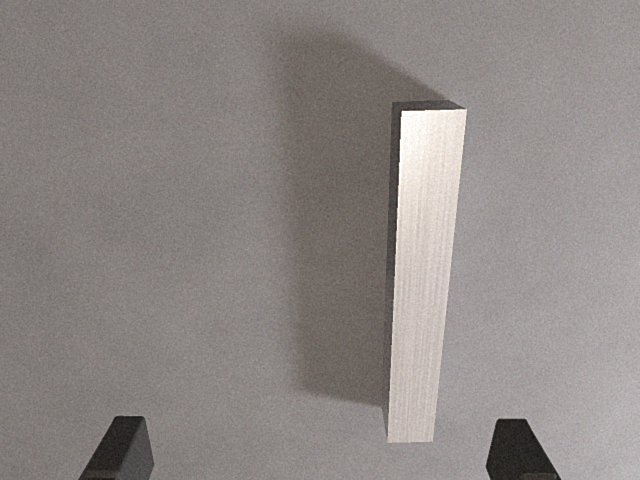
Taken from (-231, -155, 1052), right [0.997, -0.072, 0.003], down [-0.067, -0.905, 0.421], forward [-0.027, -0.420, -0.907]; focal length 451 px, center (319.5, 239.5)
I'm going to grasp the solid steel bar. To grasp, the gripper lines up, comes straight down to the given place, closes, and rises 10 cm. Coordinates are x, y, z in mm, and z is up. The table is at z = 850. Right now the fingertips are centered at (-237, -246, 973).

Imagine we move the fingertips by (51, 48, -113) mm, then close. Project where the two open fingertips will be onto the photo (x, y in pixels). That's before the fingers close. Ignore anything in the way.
(334, 132) and (529, 135)

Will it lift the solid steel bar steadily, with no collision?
No

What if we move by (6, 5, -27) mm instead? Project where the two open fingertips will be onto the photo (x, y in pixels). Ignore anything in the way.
(196, 351) and (479, 353)

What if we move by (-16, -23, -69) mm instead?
(182, 342) and (386, 344)
